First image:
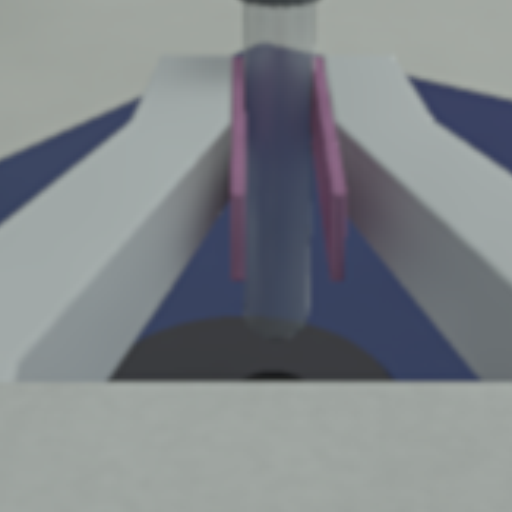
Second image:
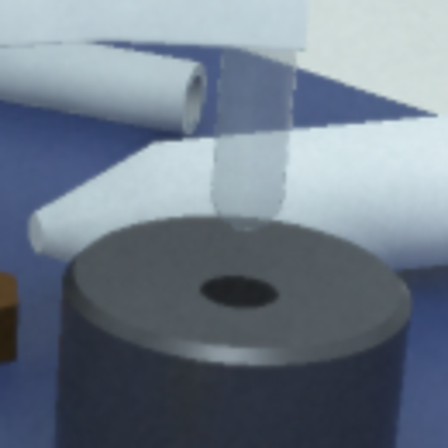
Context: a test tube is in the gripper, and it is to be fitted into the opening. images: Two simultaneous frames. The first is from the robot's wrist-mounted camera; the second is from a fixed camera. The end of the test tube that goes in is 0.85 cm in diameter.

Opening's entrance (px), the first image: [273, 390]
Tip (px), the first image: [275, 334]
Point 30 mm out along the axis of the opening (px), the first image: [275, 181]
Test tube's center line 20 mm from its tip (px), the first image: [277, 193]
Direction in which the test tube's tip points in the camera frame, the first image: [0.00, 0.94, 0.33]
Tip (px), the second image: [244, 226]
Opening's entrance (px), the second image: [239, 292]
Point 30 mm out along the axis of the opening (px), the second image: [259, 47]
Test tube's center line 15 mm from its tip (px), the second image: [255, 104]
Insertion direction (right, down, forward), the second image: [-0.06, 0.86, 0.50]
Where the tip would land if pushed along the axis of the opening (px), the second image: [239, 292]
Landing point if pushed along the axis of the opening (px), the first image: [274, 390]
